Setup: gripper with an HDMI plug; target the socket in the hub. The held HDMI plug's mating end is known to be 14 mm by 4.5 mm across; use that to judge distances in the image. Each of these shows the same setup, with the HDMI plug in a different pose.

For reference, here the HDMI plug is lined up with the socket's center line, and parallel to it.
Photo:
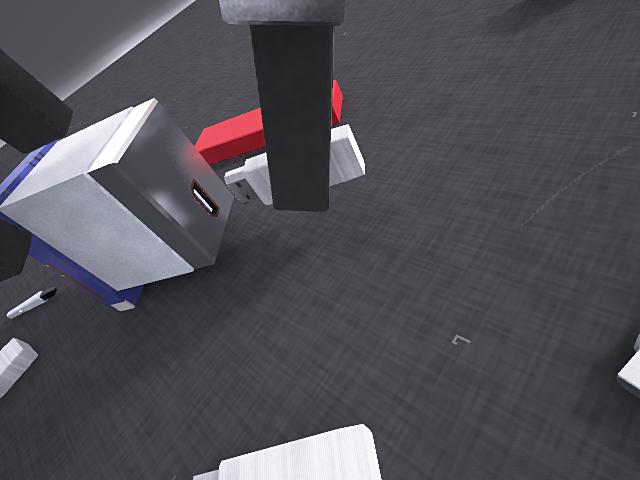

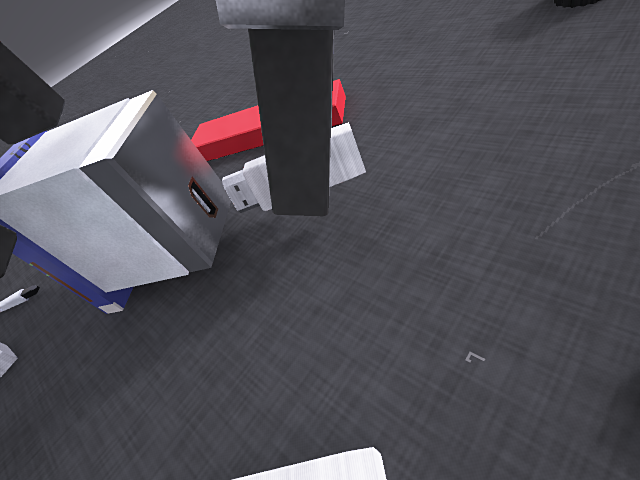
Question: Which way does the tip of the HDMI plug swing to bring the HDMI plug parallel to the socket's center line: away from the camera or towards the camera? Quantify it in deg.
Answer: away, 8.9 degrees

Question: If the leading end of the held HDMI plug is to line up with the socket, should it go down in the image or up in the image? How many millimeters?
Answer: up, 2 mm

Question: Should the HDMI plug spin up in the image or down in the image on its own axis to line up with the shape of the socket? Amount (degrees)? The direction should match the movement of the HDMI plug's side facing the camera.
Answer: down, 12.2 degrees

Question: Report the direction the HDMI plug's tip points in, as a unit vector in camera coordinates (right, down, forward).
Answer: [-0.93, 0.33, 0.17]

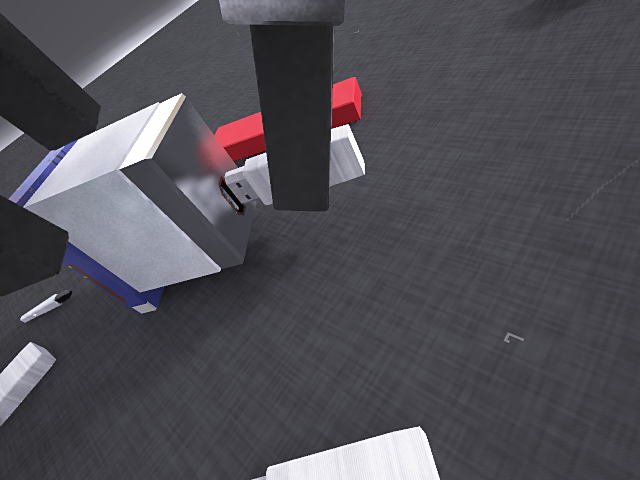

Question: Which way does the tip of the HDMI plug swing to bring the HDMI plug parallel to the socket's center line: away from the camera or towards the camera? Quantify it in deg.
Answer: towards, 0.6 degrees

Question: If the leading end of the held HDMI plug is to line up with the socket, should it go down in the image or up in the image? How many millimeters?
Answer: down, 2 mm

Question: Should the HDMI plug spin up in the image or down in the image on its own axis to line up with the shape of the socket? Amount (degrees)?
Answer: 0.0 degrees

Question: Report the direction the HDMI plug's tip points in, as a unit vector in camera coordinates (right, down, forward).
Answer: [-0.92, 0.23, 0.33]
